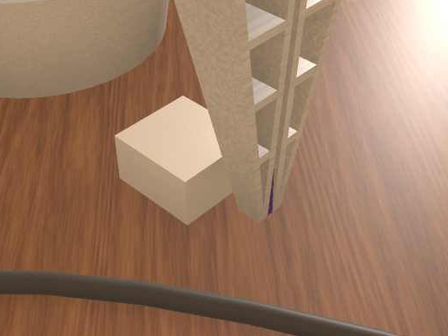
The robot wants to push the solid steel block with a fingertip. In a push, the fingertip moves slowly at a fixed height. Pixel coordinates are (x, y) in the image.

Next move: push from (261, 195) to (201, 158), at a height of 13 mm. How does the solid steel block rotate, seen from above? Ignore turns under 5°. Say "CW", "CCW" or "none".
none
